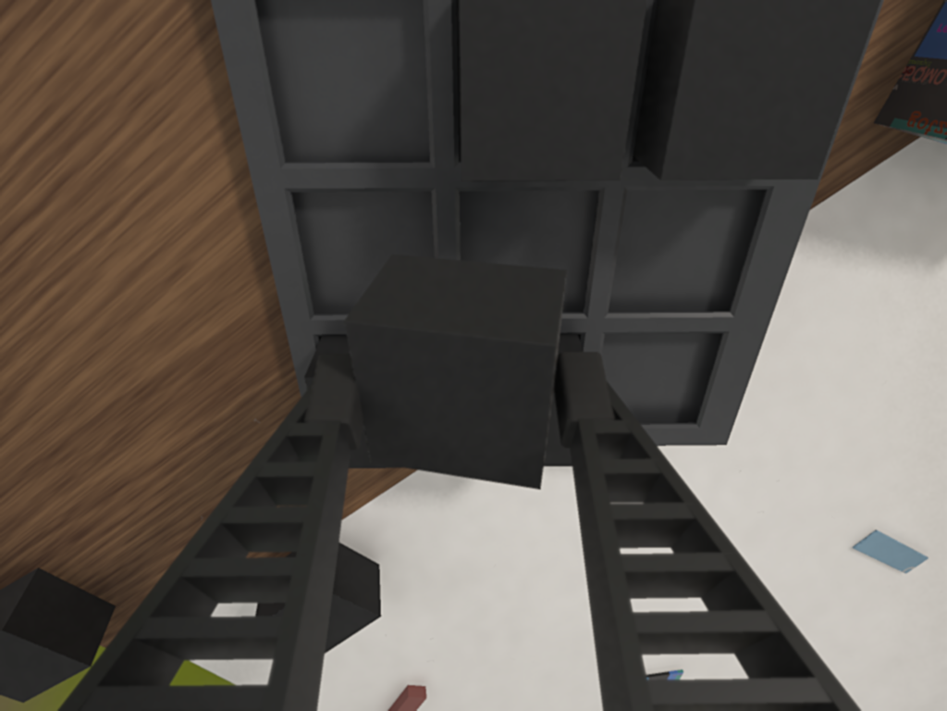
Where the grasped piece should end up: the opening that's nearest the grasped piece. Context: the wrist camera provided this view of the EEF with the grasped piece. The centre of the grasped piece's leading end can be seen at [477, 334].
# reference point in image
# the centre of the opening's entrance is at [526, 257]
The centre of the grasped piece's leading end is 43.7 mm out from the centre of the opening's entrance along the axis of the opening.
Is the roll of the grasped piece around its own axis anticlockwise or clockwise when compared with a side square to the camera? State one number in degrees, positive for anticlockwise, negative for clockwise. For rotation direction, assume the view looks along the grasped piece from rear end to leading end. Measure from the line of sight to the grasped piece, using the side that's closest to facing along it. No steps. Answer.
15.8

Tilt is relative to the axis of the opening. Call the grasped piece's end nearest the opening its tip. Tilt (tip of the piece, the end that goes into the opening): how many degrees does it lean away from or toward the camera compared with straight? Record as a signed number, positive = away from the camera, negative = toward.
-2.1°

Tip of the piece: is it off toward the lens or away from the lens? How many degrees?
Toward the lens, 2.1°

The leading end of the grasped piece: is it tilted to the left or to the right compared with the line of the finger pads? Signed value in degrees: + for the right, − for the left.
12.5

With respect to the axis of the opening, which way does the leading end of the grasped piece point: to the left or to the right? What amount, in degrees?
Right, 13.0°

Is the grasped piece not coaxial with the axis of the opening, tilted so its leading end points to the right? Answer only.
Yes
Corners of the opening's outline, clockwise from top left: [459, 192], [600, 191], [584, 314], [461, 315]
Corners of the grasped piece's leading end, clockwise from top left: [392, 253], [566, 269], [551, 404], [406, 385]
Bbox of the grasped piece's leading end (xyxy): [392, 253, 566, 404]
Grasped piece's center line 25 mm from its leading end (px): [453, 403]
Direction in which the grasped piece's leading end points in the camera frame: [0.21, -0.59, 0.78]
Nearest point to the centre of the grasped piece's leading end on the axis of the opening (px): [543, 330]
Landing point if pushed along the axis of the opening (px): [474, 261]
